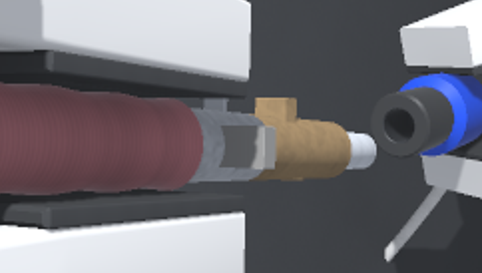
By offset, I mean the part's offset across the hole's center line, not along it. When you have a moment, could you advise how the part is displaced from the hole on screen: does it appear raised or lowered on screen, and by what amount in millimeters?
Lowered, 2 mm

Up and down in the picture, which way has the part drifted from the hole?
Down

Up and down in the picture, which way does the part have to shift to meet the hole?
Up

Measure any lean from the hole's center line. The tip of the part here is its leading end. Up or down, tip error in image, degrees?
Down 10°

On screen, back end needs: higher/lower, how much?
Lower, 10°

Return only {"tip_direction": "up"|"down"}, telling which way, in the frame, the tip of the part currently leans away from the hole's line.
{"tip_direction": "down"}

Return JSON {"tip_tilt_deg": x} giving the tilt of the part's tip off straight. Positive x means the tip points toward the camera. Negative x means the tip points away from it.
{"tip_tilt_deg": -3}
